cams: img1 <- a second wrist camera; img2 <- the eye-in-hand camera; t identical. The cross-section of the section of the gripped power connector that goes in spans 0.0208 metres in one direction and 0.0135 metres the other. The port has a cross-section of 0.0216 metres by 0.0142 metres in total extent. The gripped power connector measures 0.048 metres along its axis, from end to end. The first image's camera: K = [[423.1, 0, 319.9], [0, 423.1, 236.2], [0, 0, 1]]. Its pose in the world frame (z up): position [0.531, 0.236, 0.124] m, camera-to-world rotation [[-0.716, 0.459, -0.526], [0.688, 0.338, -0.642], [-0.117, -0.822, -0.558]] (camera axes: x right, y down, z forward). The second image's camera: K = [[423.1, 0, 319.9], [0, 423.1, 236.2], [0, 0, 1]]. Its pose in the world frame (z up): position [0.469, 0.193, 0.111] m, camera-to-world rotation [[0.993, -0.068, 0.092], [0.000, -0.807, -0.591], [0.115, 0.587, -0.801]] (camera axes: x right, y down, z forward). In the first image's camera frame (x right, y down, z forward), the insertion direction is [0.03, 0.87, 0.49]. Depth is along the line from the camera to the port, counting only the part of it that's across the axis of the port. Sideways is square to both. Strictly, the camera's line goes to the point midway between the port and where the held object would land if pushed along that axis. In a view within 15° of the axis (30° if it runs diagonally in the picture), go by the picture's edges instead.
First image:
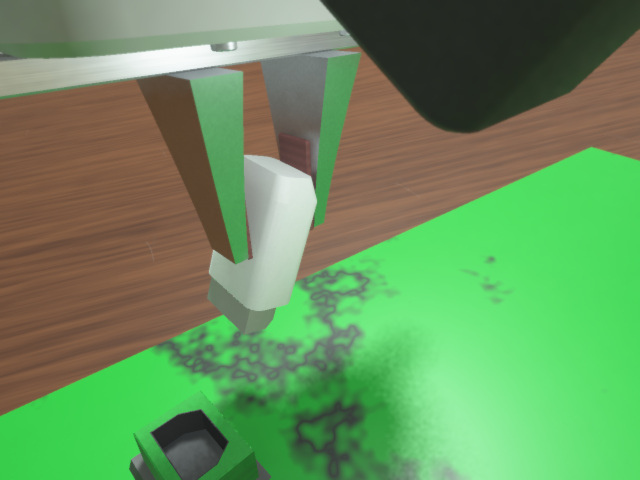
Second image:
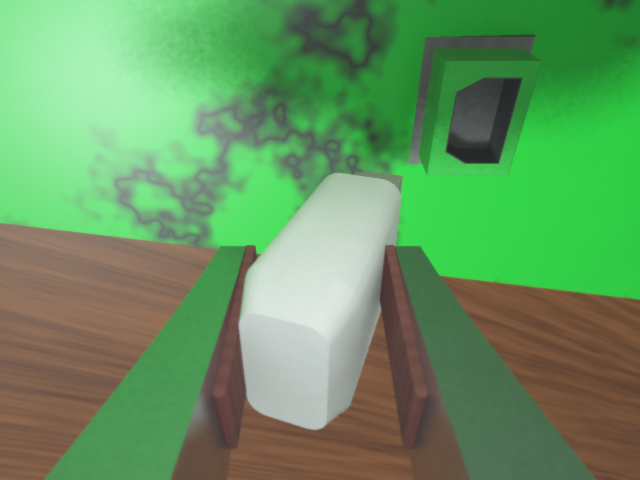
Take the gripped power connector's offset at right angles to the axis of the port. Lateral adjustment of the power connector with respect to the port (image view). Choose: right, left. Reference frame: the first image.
Left

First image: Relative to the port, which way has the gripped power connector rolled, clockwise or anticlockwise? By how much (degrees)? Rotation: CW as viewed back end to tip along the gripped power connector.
0 deg

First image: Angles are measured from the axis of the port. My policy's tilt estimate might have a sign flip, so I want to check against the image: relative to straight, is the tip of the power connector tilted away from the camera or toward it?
The tip is tilted toward the camera.

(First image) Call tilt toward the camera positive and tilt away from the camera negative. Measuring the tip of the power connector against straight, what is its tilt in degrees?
+3°

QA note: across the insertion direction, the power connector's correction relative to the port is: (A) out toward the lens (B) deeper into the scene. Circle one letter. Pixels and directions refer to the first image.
A

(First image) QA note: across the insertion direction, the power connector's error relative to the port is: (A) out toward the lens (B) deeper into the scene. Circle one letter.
B
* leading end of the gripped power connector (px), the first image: (242, 312)
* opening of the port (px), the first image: (191, 441)
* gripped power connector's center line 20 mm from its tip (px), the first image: (255, 255)
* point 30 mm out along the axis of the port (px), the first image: (169, 364)
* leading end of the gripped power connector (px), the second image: (367, 214)
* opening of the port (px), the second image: (480, 123)
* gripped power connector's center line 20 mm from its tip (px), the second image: (343, 261)
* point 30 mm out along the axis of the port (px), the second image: (527, 182)
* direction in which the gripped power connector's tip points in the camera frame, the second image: [0.32, -0.49, 0.81]
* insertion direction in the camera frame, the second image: [0.00, -0.59, 0.81]
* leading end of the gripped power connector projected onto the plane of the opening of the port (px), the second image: (360, 168)
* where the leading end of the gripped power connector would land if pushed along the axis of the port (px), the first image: (250, 362)
